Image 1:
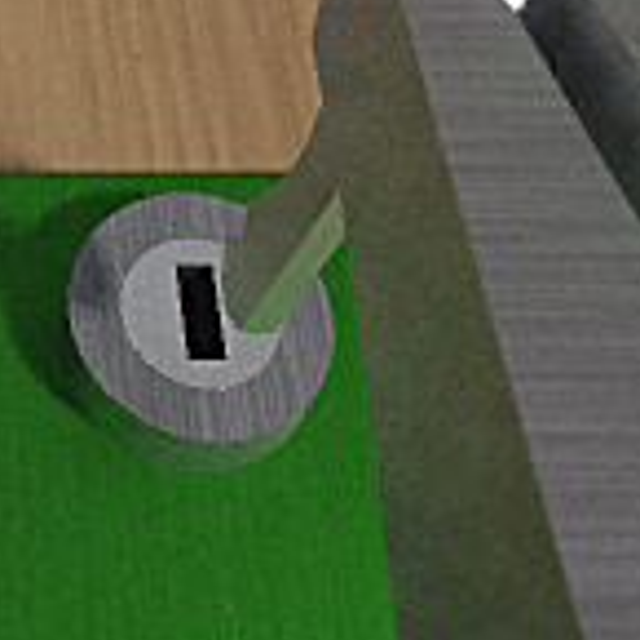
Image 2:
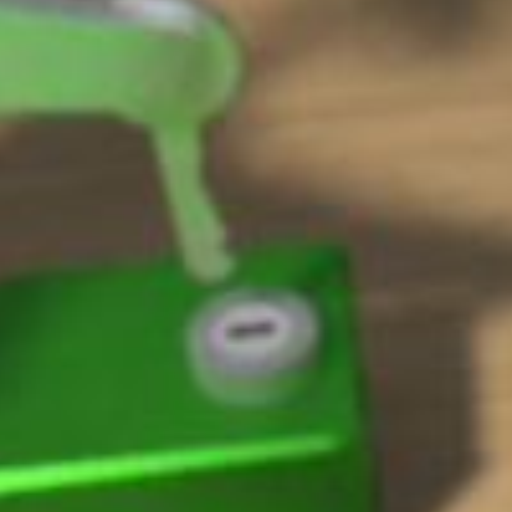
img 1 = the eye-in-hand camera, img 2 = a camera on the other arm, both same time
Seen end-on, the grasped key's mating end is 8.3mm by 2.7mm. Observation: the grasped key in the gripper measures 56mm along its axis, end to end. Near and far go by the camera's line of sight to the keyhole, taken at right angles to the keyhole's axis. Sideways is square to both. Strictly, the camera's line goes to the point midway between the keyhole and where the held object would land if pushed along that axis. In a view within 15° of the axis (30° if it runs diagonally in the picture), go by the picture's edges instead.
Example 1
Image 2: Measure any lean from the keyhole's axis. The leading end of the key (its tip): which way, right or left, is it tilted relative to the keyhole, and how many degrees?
Right, 2°

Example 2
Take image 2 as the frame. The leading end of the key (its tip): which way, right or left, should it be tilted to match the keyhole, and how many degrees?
Left, 2°

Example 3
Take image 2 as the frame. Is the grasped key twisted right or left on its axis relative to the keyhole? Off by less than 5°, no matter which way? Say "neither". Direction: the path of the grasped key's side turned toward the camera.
neither

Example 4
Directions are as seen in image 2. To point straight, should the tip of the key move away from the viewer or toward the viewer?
toward

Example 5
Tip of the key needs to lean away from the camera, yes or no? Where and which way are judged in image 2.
No
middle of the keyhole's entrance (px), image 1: [200, 311]
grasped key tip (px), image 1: [238, 297]
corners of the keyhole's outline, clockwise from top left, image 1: [175, 264], [212, 265], [226, 360], [187, 360]
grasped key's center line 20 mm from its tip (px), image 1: [312, 186]
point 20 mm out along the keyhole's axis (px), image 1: [245, 206]
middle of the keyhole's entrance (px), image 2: [251, 330]
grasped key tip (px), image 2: [214, 274]
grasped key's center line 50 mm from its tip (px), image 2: [156, 29]
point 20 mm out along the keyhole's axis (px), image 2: [236, 241]
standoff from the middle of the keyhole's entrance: 13.5 mm
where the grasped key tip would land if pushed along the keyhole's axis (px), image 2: [225, 333]
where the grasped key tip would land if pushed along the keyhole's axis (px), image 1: [207, 363]

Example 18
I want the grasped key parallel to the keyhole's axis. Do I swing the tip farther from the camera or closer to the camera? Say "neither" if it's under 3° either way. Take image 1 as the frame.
neither
